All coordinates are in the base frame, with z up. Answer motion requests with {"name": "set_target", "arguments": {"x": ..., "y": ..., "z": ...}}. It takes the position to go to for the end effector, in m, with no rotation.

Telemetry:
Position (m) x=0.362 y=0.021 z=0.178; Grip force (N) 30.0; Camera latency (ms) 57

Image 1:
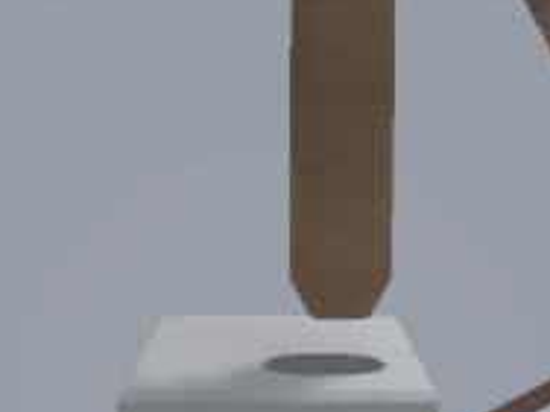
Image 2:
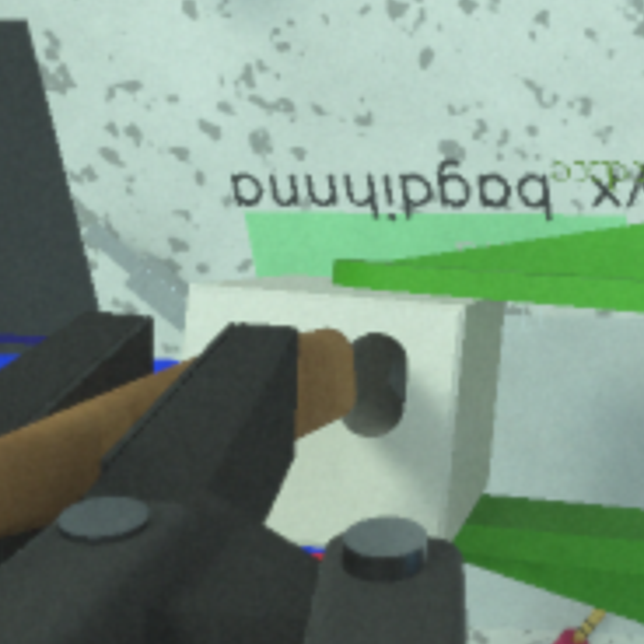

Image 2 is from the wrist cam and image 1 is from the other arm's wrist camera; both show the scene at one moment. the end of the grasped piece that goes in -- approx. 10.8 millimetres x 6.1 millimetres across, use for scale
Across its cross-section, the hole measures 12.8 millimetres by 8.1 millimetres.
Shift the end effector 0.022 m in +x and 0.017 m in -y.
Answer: {"name": "set_target", "arguments": {"x": 0.384, "y": 0.004, "z": 0.178}}
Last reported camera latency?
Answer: 57 ms
